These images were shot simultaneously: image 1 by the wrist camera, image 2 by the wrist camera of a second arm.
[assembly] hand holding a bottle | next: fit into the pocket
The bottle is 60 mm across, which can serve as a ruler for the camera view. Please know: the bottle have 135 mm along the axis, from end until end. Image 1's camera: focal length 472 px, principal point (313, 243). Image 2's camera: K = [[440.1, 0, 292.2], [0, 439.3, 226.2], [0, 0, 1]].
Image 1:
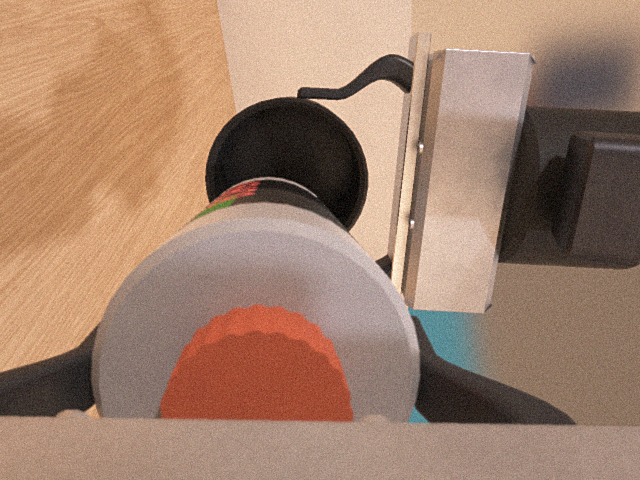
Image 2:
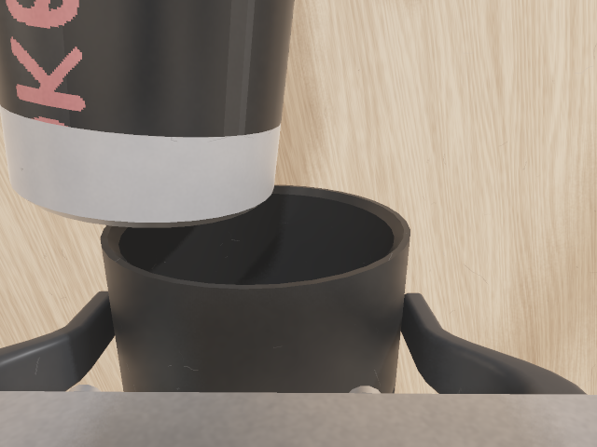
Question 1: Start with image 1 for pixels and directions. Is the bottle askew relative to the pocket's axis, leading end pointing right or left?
Left
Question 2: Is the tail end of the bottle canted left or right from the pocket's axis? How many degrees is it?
Right, 4°
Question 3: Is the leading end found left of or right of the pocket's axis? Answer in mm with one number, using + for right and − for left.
-8.1
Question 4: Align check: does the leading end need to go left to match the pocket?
No
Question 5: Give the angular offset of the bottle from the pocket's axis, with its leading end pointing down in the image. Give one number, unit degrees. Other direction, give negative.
6
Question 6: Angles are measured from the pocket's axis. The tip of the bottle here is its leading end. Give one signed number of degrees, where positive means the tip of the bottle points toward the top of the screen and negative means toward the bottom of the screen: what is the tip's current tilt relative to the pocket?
-6
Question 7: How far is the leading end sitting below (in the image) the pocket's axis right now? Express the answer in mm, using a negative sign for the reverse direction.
26.4
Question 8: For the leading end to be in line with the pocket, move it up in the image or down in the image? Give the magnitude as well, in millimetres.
Up, 26.4 mm
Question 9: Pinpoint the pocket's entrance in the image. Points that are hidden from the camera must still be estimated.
(287, 182)
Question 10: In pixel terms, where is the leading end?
(268, 246)
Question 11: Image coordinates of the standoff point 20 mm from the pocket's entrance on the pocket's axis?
(285, 192)
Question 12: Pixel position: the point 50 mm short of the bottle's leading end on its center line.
(266, 276)
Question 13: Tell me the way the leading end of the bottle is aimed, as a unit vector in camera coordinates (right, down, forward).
[-0.08, -0.20, 0.98]
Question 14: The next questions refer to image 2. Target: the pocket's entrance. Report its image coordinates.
(259, 220)
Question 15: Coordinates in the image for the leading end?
(153, 182)
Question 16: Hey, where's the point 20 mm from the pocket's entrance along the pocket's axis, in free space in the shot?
(257, 136)
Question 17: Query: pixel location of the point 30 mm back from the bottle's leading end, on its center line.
(152, 53)
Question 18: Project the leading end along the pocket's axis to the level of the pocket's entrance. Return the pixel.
(156, 211)
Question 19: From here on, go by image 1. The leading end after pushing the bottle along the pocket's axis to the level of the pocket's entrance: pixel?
(270, 241)
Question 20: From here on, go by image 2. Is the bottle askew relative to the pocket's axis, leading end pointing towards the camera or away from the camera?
Away
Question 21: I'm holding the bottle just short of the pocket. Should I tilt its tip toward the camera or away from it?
Toward the camera.
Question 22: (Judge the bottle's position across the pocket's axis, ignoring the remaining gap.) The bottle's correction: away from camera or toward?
Toward the camera.
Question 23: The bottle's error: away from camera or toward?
Away from the camera.
